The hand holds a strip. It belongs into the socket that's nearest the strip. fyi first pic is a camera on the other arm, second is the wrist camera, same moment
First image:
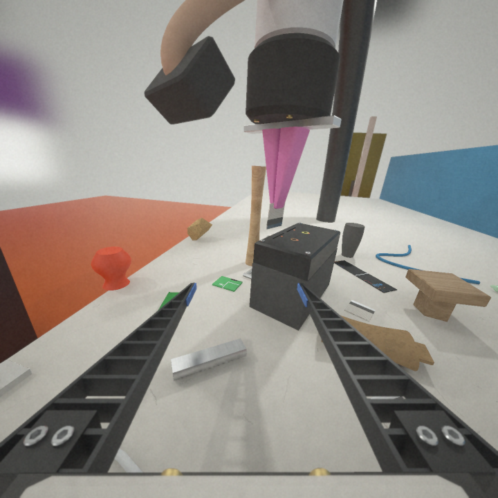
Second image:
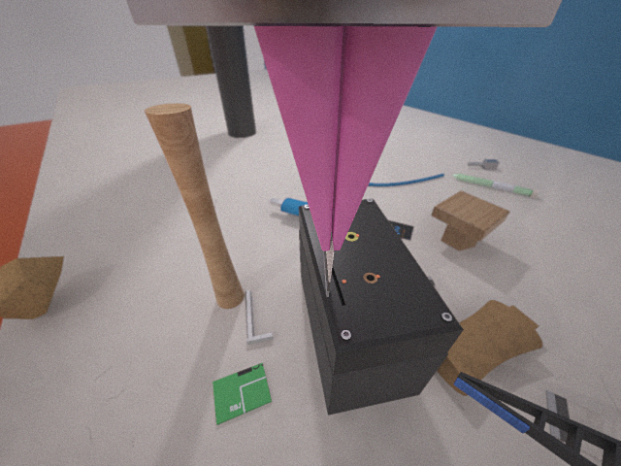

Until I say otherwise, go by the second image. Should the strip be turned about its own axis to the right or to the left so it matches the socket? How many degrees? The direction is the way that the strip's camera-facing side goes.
Right, 9 degrees
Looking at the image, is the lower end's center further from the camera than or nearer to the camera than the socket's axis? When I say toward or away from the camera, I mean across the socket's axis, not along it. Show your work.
The second image: lower end at (325, 274), socket at (336, 282)
The first image: lower end at (274, 227), socket at (278, 235)
Let g be the gap along the axis, d the offset away from the second image's camera, and s the offset to the right in the second image
s ≈ -5.5 mm
In the second image it looks 3.3 mm out along the axis: 0.64 g + 0.77 d + 0.03 s = 3.3
In the first image it looks 8.2 mm out along the axis: 0.95 g + 0.22 d - 0.2 s = 8.2
Solving: g = 8.0 mm, d = -2.1 mm
=> Nearer
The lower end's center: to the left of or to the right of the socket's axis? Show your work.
Lower end at (325, 274), socket at (336, 282)
Gap along the axis ≈ 7.9 mm
Pushed straight in, it lands at (325, 285)
Its miss has a component of 11.2 px to the left
Scale that way ≈ 2.04 px/mm
Offset = 11.2 / 2.04 = 5.5 mm
=> Left
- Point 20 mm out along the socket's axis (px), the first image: (280, 217)
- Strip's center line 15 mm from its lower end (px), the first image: (276, 213)
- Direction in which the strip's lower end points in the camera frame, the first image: [-0.09, 0.92, 0.39]
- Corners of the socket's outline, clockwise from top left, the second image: (329, 264), (331, 263), (345, 304), (342, 305)
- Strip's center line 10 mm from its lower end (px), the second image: (327, 259)
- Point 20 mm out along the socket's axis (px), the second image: (339, 253)
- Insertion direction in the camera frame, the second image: [0.00, 0.77, 0.64]
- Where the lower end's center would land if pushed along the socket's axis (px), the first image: (273, 234)
